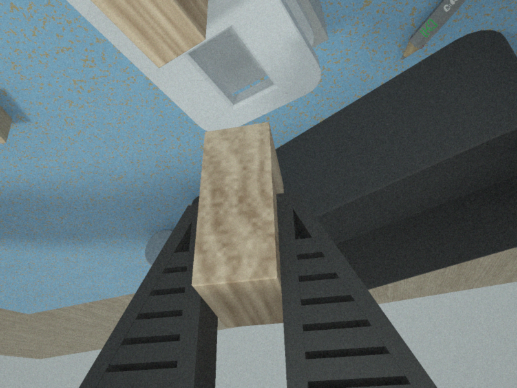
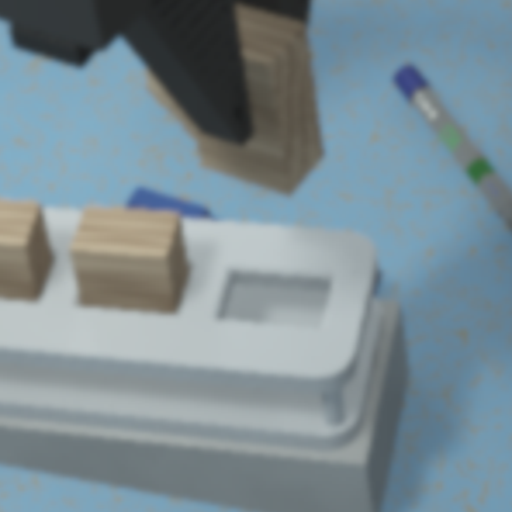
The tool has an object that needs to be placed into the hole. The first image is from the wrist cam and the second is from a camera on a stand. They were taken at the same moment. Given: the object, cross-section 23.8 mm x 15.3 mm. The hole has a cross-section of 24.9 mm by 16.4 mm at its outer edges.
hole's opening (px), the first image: (233, 71)
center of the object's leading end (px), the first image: (247, 159)
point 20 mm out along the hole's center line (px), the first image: (233, 116)
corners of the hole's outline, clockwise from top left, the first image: (187, 55), (231, 28), (274, 86), (233, 107)
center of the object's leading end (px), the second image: (263, 162)
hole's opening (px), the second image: (275, 295)
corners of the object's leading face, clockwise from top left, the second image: (237, 127), (325, 155), (290, 198), (201, 168)
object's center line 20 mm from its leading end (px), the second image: (252, 96)
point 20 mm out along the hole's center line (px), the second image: (268, 236)
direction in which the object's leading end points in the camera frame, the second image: [0.20, 0.72, 0.67]
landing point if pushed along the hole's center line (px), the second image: (277, 281)
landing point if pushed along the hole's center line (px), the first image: (244, 63)
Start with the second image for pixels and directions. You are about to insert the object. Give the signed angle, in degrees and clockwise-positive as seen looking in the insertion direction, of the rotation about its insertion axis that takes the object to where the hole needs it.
-21°
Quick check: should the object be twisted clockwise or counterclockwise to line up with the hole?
counterclockwise
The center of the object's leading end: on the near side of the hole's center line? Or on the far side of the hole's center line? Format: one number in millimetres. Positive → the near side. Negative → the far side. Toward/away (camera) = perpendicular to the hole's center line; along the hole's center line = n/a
-4.7
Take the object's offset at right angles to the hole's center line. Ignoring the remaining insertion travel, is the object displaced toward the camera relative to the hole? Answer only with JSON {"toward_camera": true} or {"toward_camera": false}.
{"toward_camera": false}
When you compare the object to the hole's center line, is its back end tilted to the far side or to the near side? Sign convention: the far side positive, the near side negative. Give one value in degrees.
1
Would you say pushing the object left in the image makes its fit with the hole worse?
No
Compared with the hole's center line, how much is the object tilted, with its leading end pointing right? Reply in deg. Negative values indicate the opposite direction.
2
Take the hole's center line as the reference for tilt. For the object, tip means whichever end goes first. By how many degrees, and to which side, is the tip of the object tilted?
2° to the right
